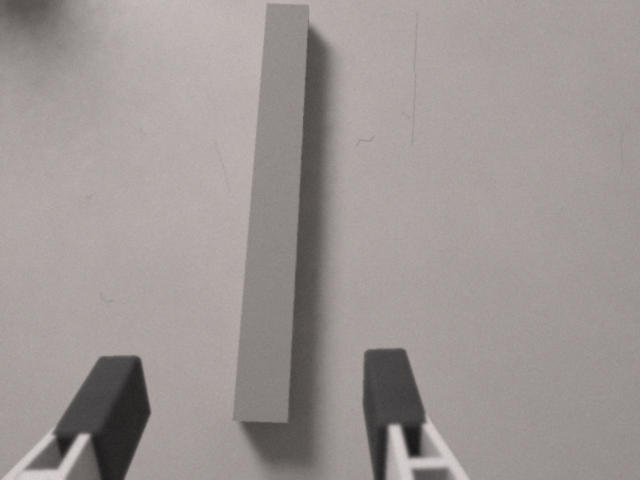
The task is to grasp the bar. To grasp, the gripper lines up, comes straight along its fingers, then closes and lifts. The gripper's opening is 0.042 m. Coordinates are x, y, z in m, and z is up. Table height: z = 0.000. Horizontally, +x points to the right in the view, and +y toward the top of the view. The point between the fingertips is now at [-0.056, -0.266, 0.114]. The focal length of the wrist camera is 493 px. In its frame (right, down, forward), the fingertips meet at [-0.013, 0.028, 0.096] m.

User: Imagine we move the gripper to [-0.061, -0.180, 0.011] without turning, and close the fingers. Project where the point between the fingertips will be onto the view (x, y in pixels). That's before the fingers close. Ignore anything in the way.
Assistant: [277, 186]

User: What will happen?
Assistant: It's held firmly, and lifts cleanly.

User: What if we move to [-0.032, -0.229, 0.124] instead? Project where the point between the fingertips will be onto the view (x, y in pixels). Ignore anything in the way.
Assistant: [378, 189]

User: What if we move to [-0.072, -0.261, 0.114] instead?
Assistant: [175, 357]

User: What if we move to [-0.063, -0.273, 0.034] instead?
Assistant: [260, 408]

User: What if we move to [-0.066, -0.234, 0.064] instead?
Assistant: [245, 277]

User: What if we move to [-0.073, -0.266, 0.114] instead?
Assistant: [166, 382]

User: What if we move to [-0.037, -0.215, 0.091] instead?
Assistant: [342, 189]

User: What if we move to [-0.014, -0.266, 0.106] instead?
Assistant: [460, 382]
